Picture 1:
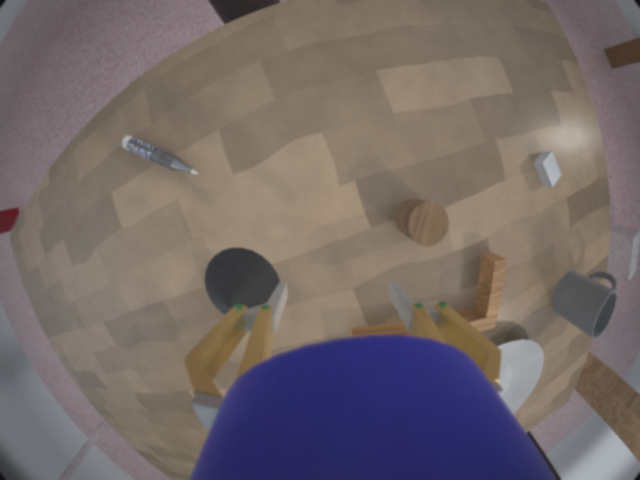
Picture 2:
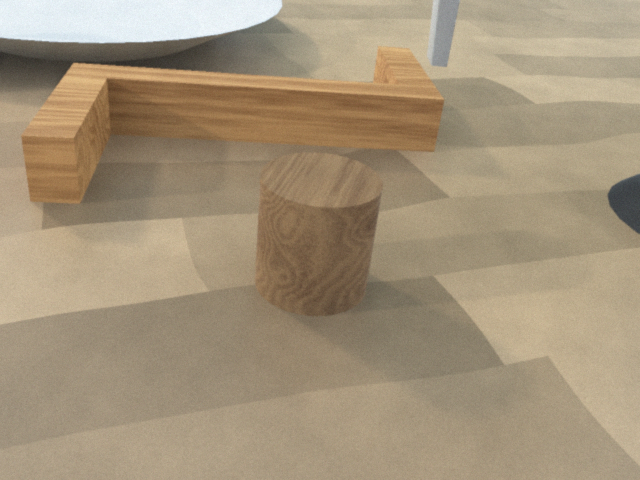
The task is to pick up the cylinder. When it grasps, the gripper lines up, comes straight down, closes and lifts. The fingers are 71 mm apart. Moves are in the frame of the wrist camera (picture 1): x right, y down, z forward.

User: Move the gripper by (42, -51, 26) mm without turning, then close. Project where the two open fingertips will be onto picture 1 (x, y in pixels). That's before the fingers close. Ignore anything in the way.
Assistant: (344, 218) and (428, 220)

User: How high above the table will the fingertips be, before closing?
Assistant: 25 mm

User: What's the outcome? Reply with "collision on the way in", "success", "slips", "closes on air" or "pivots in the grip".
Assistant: collision on the way in

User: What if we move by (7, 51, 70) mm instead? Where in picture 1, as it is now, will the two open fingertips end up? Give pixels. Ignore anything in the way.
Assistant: (304, 325) and (374, 324)
